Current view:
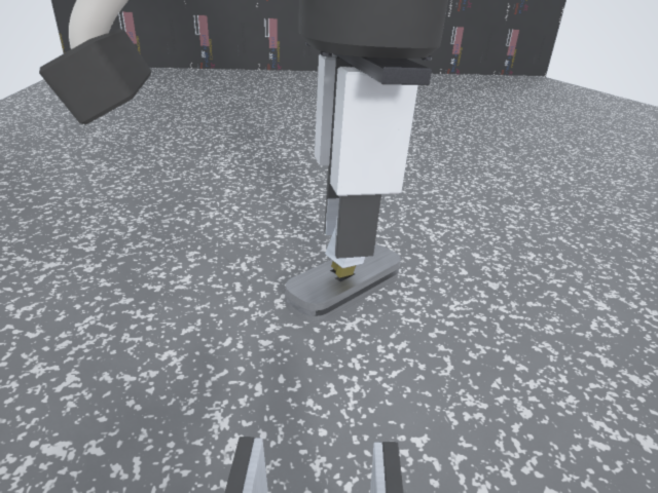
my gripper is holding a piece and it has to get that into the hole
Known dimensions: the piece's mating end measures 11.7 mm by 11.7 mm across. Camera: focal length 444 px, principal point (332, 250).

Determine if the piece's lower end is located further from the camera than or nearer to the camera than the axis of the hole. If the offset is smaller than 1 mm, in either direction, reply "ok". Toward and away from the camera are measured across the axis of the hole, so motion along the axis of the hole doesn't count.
Nearer
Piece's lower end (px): (339, 271)
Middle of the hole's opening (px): (340, 273)
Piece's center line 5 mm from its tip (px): (342, 264)
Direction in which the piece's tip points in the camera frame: [-0.29, 0.85, 0.44]
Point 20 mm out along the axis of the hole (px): (342, 244)
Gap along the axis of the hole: 3.9 mm
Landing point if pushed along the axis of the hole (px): (339, 276)
